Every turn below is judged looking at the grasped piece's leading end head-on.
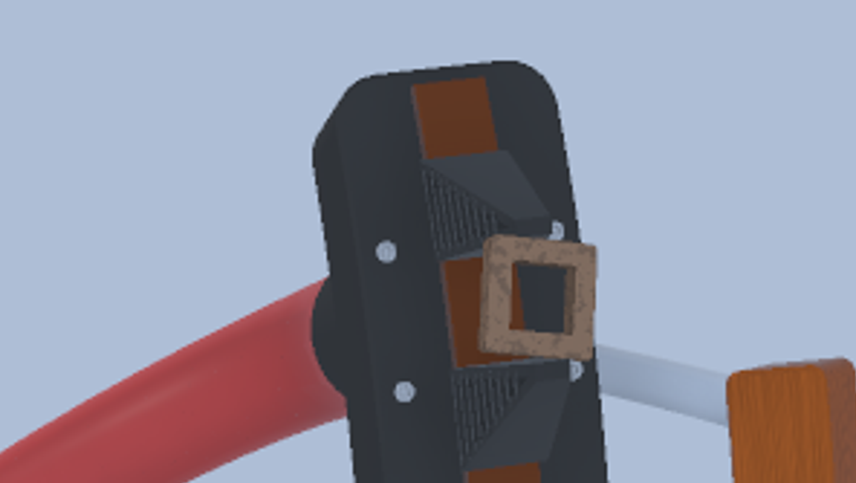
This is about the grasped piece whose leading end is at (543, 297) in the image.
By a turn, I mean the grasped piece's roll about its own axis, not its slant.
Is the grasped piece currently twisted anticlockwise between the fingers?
no

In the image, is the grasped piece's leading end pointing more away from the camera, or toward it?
toward
